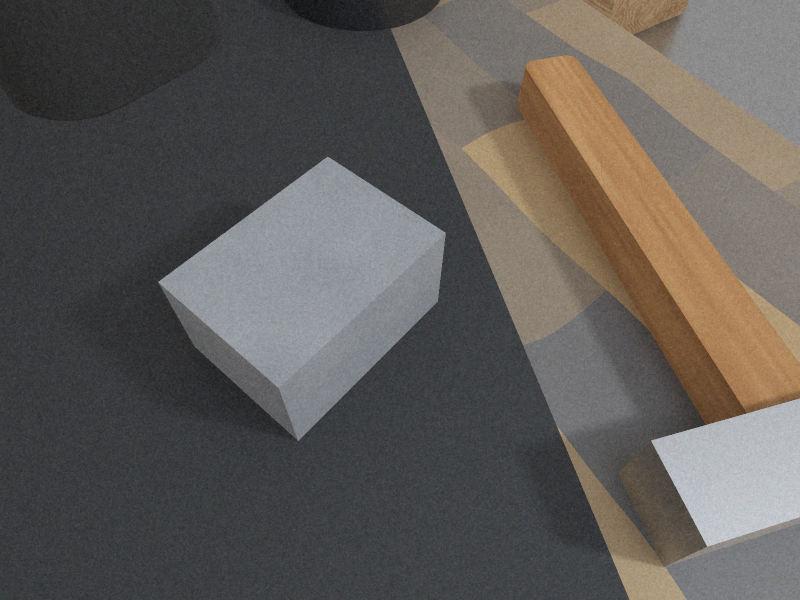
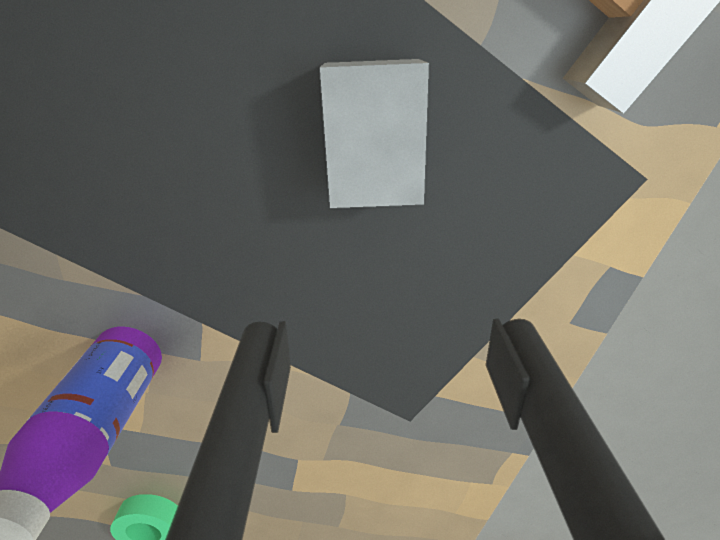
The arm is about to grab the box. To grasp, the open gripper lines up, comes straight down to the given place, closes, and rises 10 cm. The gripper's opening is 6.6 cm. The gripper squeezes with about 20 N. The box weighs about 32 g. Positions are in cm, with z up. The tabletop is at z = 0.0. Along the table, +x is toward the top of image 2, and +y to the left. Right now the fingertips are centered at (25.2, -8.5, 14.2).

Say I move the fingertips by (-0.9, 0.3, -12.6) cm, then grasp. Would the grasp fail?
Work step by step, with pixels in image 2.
Open fingertips: (313, 224) and (424, 222)
Their height above the table: 1.6 cm
Way in: clear.
Between the pads: nothing. They close 0.8 cm to the side of it.
Answer: Yes

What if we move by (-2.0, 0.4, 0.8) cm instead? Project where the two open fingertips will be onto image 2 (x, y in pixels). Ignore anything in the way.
(277, 406) and (473, 403)

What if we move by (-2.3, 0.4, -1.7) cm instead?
(288, 364) and (457, 362)

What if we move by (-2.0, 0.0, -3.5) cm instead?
(303, 330) and (459, 328)

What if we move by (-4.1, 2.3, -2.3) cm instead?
(248, 387) and (404, 385)
